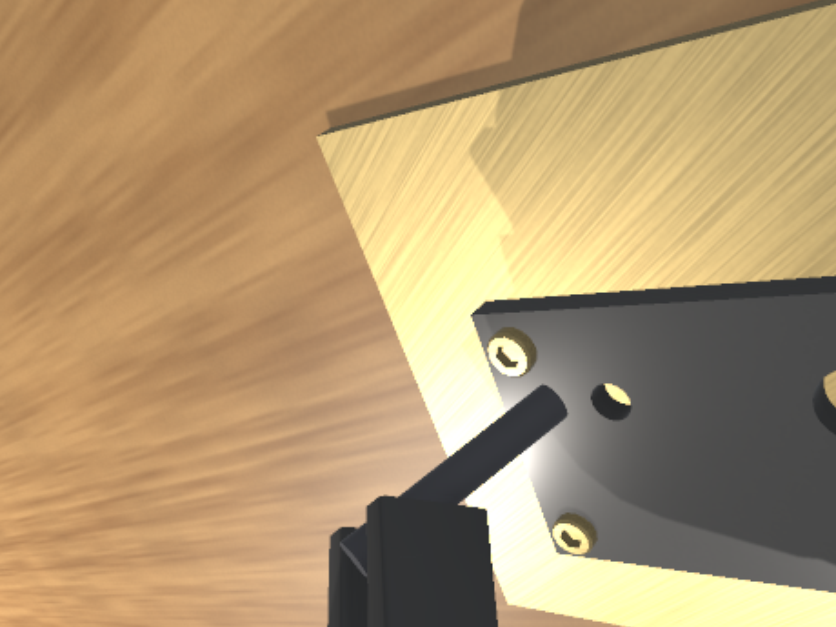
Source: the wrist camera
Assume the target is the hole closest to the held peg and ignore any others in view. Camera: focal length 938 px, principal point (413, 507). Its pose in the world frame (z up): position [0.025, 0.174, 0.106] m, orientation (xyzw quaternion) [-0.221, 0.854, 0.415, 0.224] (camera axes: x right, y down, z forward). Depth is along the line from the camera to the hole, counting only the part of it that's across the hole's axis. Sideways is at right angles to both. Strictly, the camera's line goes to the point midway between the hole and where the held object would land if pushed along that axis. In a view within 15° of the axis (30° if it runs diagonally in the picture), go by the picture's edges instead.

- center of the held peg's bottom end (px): (553, 401)
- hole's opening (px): (610, 402)
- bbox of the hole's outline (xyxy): [591, 383, 631, 420]
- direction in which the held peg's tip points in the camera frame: [0.77, -0.61, 0.20]
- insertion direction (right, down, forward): [0.57, -0.61, 0.56]
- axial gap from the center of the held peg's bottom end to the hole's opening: 8 mm
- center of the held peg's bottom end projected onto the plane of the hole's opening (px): (583, 367)
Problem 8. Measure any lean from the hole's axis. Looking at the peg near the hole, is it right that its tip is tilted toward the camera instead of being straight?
Yes
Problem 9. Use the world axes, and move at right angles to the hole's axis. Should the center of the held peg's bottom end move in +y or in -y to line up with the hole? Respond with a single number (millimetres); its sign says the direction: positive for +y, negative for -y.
+3
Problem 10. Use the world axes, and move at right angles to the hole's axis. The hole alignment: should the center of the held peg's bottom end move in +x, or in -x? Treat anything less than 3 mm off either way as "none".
-x
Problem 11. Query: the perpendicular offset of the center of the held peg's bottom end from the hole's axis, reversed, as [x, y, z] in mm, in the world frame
[-5.4, 2.6, 0.0]
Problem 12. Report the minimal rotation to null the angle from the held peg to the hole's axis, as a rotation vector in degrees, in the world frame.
[19, -14, 0]
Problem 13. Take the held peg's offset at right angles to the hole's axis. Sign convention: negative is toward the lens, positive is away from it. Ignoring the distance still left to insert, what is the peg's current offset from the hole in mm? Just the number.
-2
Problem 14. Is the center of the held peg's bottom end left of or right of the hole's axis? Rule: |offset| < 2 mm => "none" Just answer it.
left
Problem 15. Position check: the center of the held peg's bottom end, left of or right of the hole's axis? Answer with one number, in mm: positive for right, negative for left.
-6
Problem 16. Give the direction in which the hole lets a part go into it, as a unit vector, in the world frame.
[0.00, 0.00, -1.00]
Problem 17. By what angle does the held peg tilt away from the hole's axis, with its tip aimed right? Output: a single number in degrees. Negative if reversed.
+10.2
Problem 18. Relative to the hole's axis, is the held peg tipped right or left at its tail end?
left
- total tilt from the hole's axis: 23.4°
